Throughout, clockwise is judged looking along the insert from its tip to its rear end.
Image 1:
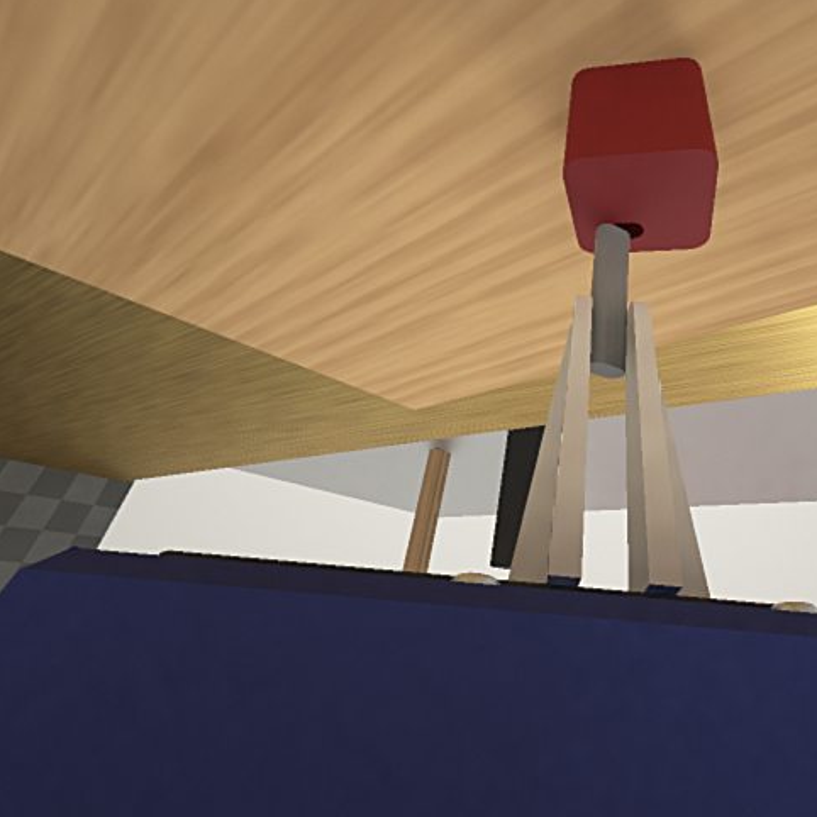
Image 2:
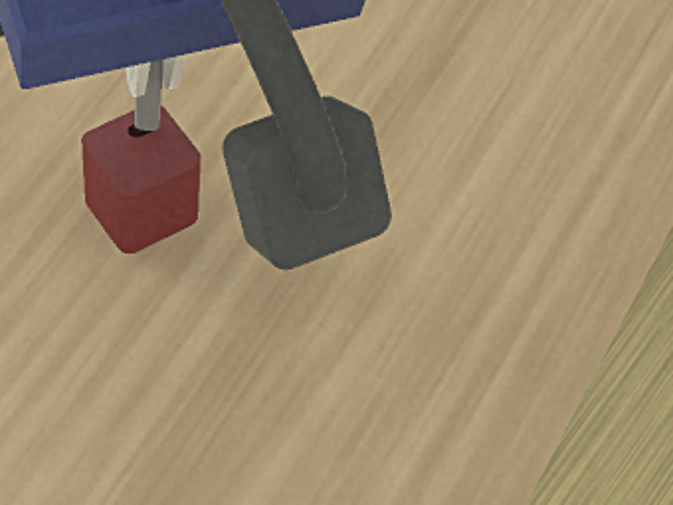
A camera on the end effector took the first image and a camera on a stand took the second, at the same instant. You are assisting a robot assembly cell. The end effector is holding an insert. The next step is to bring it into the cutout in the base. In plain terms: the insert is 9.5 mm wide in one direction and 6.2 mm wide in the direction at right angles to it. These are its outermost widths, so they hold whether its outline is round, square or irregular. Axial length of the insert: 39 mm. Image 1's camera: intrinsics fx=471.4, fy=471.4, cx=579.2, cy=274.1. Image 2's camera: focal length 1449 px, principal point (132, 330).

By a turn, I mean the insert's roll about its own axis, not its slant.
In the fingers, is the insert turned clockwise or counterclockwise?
Counterclockwise
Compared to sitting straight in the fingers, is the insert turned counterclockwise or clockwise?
Counterclockwise
